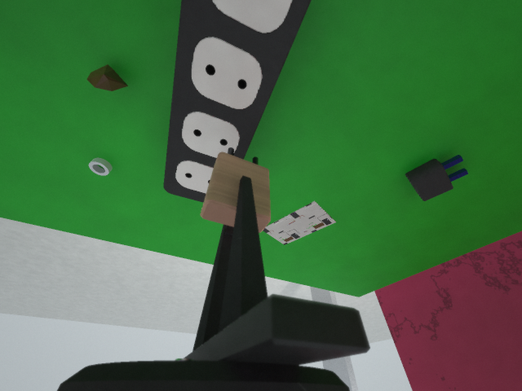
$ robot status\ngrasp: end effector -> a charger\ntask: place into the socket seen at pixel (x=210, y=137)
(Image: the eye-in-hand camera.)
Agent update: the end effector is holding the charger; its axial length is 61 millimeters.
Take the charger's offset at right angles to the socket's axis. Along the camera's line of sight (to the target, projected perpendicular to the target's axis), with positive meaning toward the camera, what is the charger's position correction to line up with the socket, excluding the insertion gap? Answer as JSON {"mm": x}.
{"mm": 3}
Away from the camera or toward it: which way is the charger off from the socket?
away
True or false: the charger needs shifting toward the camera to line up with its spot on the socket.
True
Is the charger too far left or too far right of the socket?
right
